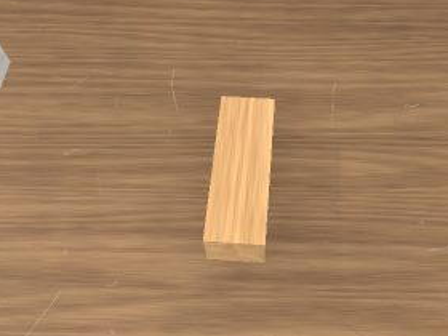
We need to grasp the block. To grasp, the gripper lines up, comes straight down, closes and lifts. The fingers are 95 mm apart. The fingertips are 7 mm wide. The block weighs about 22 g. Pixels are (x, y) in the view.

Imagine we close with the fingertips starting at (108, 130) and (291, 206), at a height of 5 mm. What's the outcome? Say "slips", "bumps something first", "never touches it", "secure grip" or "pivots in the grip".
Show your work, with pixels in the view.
Way in: clear.
The fingers overlap it by 16 mm from their tips.
Width at the pads: 25 mm
Once gripped, the pads press on it about 5° from head-on.
Weight: about 22 g
Center of mass: (242, 176), 2 mm horizontally from the middle of where it's gripped
The pads can hold that.
Answer: secure grip
